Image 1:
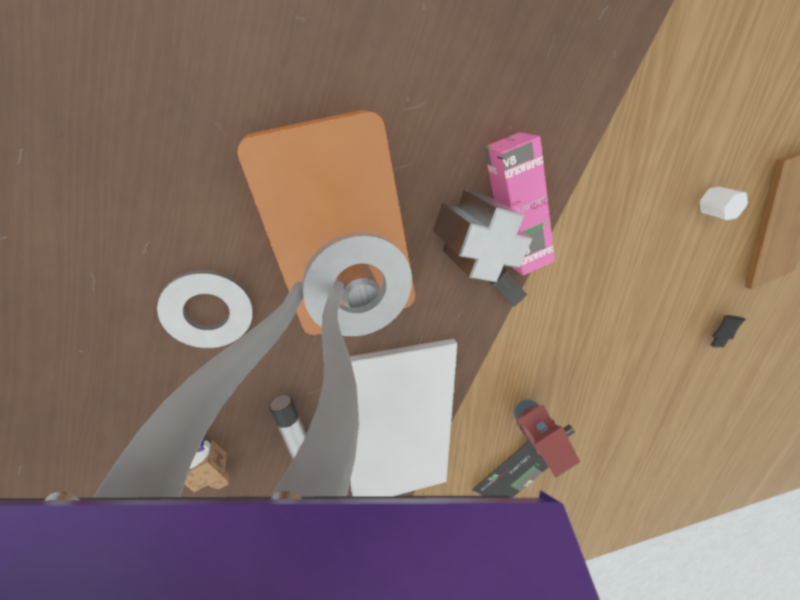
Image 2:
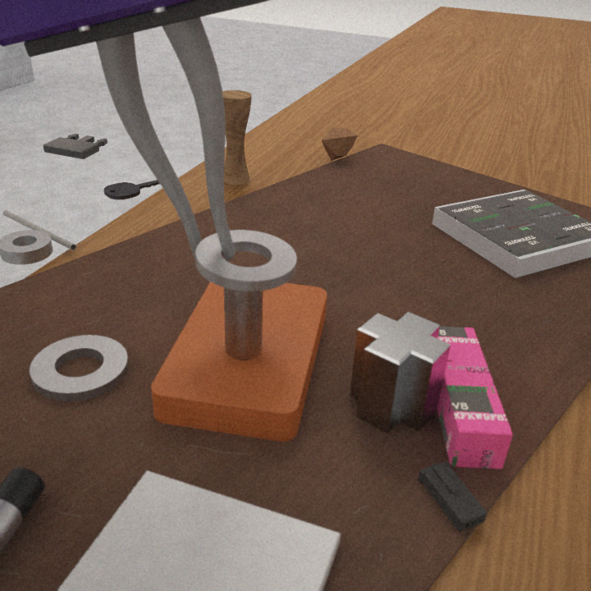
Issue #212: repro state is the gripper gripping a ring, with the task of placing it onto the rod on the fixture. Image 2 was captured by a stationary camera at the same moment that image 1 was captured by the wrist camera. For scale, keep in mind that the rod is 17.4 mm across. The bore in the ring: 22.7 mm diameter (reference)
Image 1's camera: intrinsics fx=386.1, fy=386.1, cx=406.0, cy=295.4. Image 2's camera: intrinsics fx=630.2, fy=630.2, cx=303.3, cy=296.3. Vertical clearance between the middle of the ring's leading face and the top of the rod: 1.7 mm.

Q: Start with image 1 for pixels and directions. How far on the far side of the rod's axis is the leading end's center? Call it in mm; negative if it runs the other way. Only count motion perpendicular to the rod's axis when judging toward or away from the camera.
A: -8.7
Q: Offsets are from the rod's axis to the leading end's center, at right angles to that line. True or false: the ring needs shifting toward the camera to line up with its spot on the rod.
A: False
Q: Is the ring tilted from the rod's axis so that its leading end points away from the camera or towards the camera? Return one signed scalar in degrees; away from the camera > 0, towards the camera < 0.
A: -1
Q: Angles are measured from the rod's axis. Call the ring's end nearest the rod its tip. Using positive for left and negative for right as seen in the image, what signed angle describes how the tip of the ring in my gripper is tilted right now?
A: 4°
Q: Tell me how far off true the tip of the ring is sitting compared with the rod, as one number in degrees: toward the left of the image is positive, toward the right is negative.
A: 4°
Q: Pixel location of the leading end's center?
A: (356, 283)
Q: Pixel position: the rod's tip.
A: (362, 298)
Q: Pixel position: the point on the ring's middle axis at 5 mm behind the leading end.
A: (359, 288)
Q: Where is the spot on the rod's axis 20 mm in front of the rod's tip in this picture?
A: (372, 322)
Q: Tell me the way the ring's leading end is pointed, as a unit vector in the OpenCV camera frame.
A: [-0.35, -0.45, 0.82]
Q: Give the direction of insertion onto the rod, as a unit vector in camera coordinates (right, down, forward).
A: [-0.28, -0.46, 0.84]
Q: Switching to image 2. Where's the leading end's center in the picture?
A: (245, 264)
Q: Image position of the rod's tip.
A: (243, 277)
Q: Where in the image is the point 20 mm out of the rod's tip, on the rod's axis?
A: (243, 236)
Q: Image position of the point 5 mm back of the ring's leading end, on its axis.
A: (246, 254)
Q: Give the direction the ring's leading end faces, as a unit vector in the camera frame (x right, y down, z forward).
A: [-0.11, 0.83, 0.55]
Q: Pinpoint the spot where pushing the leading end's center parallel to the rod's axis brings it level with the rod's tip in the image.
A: (245, 267)
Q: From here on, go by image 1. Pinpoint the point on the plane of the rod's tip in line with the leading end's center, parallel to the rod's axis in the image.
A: (356, 281)
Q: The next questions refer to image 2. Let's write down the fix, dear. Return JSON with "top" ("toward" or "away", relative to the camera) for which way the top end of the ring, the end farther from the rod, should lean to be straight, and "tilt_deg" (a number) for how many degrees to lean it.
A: {"top": "away", "tilt_deg": 2}
